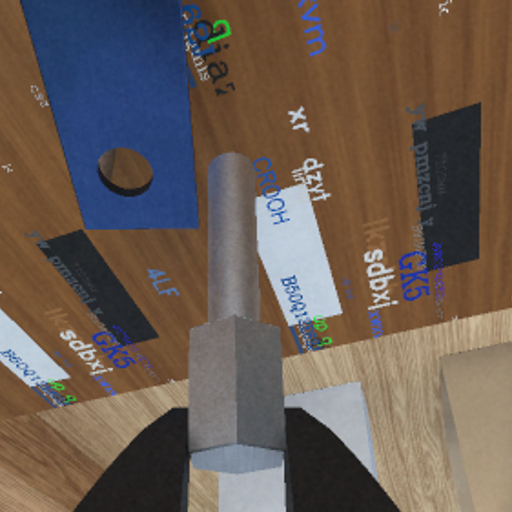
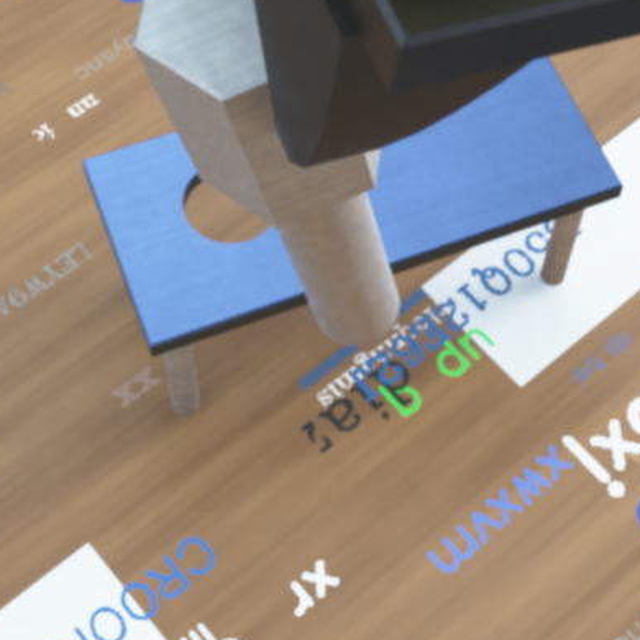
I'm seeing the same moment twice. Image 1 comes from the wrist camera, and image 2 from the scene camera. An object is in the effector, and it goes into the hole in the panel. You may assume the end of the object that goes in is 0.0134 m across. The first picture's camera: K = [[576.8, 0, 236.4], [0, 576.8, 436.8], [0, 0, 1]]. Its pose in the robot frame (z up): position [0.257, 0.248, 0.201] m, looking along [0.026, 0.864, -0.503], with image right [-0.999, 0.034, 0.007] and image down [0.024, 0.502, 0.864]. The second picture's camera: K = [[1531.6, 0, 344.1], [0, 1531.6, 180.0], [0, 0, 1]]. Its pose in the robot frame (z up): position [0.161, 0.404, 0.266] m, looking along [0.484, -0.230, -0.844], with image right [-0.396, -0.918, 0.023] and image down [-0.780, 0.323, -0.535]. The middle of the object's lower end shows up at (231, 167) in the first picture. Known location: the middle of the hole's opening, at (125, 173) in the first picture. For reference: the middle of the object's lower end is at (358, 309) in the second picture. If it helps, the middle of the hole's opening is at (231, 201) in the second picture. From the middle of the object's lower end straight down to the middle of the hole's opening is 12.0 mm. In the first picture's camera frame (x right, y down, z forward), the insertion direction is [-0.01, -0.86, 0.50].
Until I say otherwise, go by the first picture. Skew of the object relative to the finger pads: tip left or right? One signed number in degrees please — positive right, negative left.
-1
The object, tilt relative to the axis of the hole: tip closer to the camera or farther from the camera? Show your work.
If it were straight, the object would be seen about 35° from end-on
It's seen about 46° from end-on
Its tail end leans 46 - 35 = 11° farther from the camera, so its tip points closer to the camera
Answer: Closer
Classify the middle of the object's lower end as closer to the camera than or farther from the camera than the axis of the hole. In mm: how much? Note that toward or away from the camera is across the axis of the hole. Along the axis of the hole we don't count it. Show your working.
The first picture: tip at (231, 167), hole at (125, 173)
The second picture: tip at (358, 309), hole at (231, 201)
Let g be the gap along the axis, d the offset away from the first picture's camera, and s the offset to the right in the first picture
s ≈ 31.2 mm
In the first picture it looks -8.3 mm out along the axis: 0.59 g + 0.8 d - 0.11 s = -8.3
In the second picture it looks 18.6 mm across the axis (right is positive): -0.99 d + 0.12 s = 18.6
Solving: g = 12.1 mm, d = -15.0 mm
Answer: Closer, 15.0 mm
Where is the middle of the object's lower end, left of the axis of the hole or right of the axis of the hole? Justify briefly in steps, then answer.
Tip at (231, 167), hole at (125, 173)
Gap along the axis ≈ 12.0 mm
Pushed straight in, it lands at (231, 142)
Its miss has a component of 103.5 px right
Scale that way ≈ 3.32 px/mm
Offset = 103.5 / 3.32 = 31.2 mm
Answer: Right
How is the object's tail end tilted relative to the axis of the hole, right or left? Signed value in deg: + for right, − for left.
2
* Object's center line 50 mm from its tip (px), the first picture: (234, 320)
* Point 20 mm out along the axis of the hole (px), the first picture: (119, 216)
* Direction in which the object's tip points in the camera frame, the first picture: [-0.02, -0.94, 0.33]
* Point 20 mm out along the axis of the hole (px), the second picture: (226, 136)
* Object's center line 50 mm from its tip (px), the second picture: (302, 160)
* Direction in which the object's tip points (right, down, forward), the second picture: [0.15, 0.46, 0.88]
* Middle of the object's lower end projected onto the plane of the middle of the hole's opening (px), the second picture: (356, 343)
